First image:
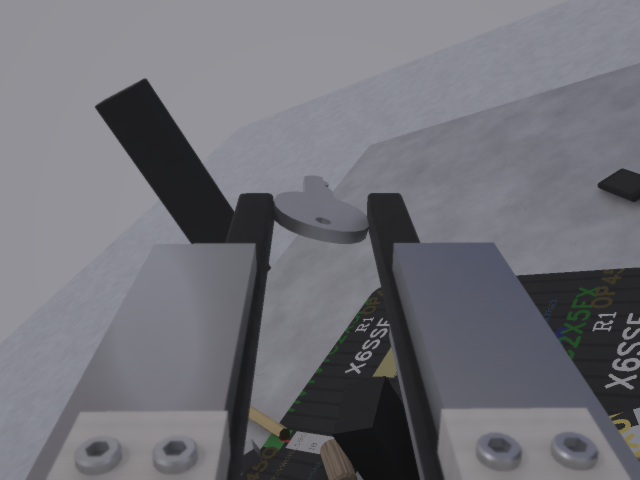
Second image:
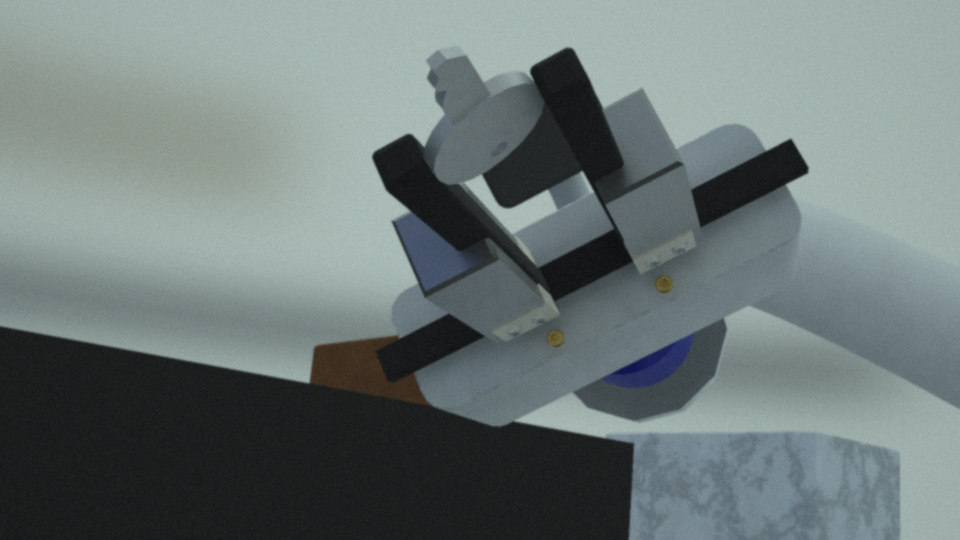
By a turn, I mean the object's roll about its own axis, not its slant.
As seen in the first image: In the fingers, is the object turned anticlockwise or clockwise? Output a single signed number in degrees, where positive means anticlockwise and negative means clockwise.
-13.5
